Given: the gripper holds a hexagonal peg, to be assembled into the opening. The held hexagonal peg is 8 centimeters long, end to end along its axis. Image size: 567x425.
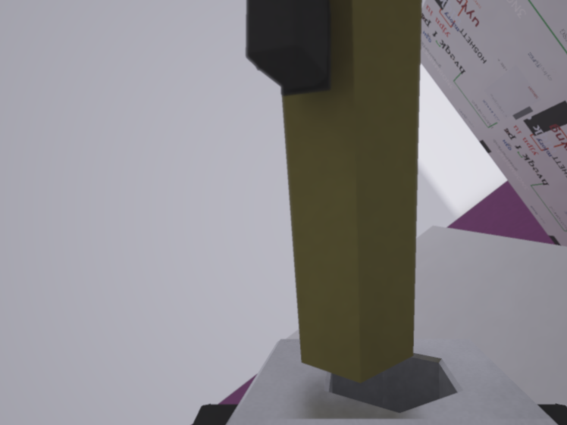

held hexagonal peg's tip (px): [355, 339]
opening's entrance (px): [389, 372]
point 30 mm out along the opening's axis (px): [388, 256]
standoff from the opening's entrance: 7.5 mm
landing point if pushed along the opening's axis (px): [355, 367]
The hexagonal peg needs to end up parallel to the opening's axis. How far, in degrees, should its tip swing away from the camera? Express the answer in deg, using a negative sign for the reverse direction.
-17
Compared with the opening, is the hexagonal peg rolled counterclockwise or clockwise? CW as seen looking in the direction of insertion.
counterclockwise
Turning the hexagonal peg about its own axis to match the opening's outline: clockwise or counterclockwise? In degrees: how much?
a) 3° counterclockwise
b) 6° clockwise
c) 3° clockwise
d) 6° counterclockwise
c
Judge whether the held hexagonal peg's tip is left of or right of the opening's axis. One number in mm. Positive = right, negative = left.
-8.8
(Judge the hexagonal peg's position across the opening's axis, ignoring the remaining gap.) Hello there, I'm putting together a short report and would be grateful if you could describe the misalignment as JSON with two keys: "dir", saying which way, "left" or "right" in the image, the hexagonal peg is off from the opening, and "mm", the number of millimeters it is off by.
{"dir": "left", "mm": 8.8}
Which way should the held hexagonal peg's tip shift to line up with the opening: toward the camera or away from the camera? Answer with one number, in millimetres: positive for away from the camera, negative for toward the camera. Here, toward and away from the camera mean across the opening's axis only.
-2.8
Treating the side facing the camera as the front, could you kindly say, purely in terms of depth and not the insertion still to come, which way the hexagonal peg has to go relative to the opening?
Toward the front
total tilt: 17°
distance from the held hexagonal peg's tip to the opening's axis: 9.3 mm
